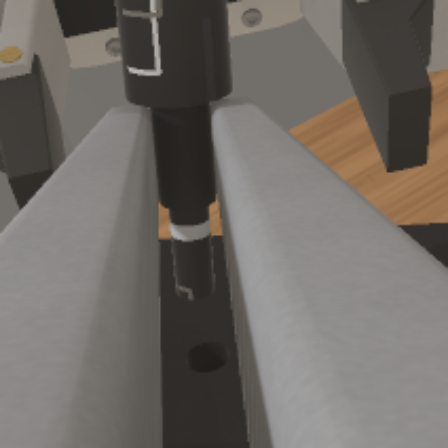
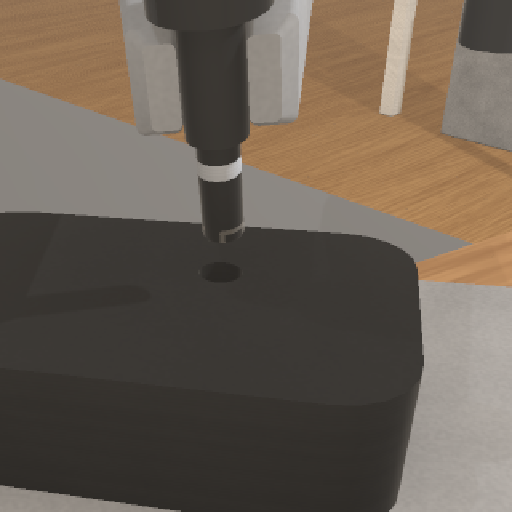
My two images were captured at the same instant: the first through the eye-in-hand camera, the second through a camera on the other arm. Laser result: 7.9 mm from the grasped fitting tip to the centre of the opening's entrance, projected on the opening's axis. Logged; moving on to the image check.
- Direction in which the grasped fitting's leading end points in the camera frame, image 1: [0.07, 0.93, 0.37]
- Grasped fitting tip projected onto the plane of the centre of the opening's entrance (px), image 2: (221,287)
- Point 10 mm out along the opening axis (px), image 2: (222,202)
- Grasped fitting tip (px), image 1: (195,291)
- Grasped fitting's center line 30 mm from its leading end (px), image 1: (177,74)
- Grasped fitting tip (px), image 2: (223,231)

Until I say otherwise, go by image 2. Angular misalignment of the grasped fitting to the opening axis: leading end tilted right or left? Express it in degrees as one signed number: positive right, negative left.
4

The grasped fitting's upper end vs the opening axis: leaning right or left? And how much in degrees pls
Left, 4°

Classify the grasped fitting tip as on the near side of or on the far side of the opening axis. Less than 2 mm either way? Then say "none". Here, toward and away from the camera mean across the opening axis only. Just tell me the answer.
Near side

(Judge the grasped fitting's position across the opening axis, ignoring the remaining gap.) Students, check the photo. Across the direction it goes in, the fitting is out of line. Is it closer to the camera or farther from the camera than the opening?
Closer
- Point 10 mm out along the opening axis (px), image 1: (196,299)

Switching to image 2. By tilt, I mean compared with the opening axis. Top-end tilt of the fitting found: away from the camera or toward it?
The top end is tilted 10° toward the camera.
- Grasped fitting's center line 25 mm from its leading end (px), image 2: (210,32)
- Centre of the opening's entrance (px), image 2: (220,272)
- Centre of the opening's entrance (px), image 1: (207,357)
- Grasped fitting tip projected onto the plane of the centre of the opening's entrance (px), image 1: (204,336)

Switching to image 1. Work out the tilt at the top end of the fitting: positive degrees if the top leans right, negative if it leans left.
+5°

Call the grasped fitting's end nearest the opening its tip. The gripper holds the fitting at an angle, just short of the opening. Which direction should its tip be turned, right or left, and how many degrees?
Right, 5 degrees
